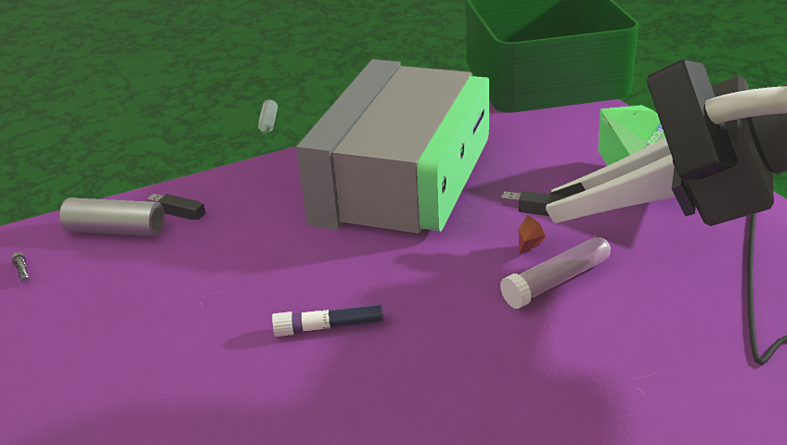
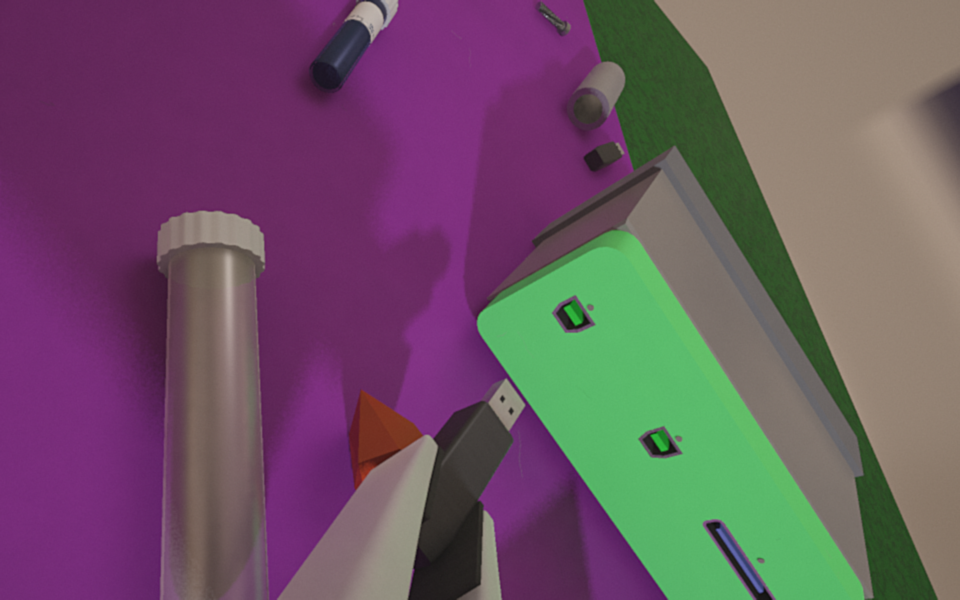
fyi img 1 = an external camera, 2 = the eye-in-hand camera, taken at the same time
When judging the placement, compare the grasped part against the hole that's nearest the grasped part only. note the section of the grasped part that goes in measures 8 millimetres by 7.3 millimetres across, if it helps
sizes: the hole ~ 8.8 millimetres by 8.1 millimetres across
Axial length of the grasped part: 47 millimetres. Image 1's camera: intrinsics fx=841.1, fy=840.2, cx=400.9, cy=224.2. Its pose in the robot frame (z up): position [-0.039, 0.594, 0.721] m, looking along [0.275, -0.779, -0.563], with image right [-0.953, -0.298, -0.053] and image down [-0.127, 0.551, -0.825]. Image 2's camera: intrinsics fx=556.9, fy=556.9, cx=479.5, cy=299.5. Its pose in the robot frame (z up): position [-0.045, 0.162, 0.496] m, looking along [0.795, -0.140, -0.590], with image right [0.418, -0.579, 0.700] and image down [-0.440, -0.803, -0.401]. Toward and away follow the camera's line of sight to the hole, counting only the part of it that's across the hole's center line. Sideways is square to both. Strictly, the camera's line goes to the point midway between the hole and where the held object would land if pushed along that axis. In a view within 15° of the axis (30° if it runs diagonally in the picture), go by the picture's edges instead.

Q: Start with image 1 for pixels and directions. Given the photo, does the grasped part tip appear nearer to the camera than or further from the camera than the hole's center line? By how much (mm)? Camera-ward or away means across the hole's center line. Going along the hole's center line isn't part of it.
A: further, 1.1 mm

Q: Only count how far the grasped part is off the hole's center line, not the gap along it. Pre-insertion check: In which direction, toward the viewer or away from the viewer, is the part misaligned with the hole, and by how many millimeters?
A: Away from the viewer, 1.1 mm

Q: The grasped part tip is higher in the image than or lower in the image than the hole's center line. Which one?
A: lower

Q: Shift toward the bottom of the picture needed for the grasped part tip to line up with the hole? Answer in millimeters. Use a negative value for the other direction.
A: -3.9
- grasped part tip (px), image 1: (502, 198)
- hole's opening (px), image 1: (444, 185)
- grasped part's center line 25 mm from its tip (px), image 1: (539, 203)
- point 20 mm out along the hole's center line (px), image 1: (472, 189)
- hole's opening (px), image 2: (571, 316)
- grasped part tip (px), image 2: (504, 395)
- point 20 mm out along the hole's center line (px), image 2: (549, 350)
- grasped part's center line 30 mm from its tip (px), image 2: (445, 481)
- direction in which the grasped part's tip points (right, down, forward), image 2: [0.43, -0.42, 0.80]
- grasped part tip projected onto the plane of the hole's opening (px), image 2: (559, 318)
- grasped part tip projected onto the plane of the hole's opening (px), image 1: (443, 191)
